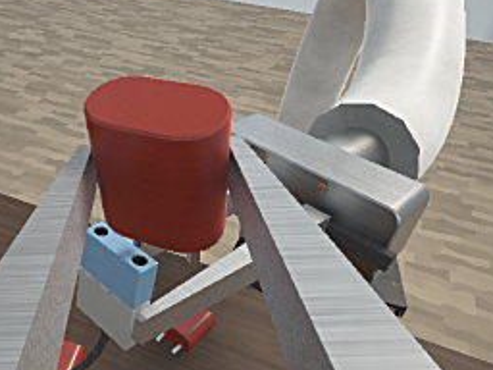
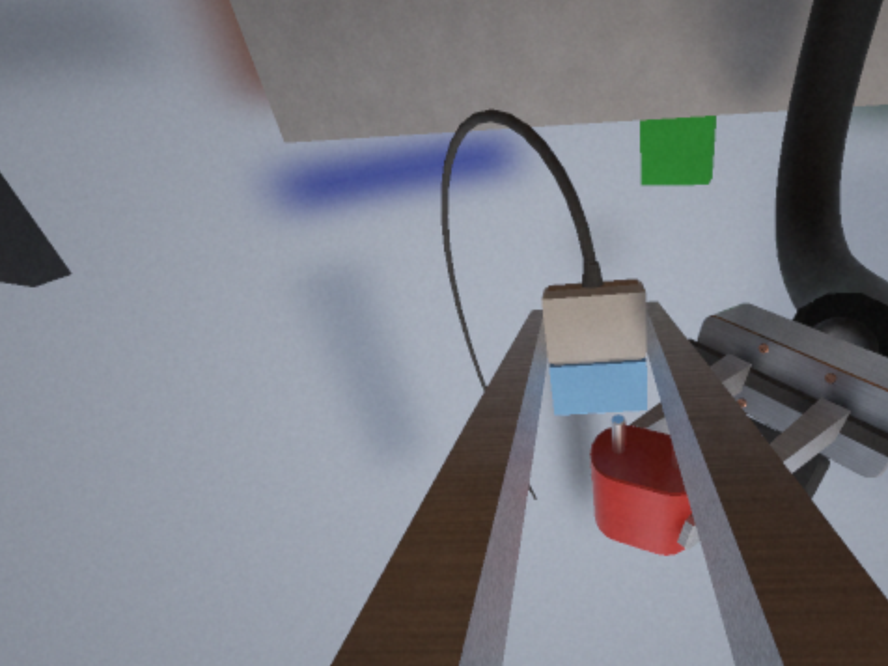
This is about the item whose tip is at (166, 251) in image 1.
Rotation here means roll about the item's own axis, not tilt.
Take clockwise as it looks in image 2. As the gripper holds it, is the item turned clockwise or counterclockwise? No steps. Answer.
Counterclockwise
